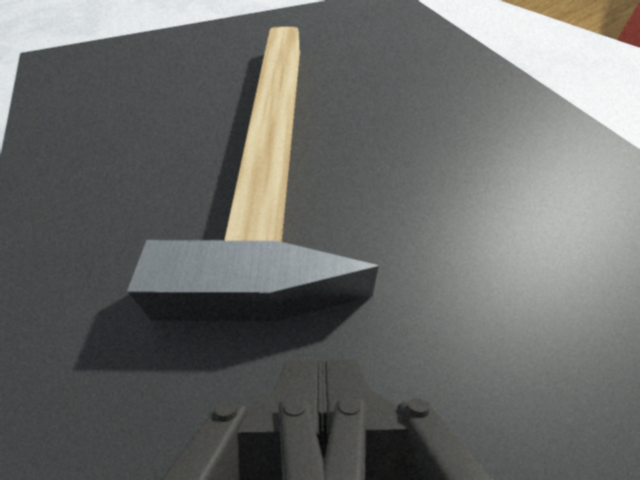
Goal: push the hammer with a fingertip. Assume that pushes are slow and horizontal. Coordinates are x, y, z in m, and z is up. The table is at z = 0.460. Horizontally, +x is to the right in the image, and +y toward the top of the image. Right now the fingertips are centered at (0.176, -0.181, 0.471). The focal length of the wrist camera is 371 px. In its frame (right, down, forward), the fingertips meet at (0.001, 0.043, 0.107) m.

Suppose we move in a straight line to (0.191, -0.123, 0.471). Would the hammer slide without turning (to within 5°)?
No

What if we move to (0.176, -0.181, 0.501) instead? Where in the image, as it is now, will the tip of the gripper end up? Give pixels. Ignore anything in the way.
(323, 346)

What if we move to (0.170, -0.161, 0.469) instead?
(304, 325)

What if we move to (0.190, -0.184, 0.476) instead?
(372, 391)

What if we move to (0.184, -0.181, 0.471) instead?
(350, 386)

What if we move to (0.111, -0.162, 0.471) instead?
(122, 325)
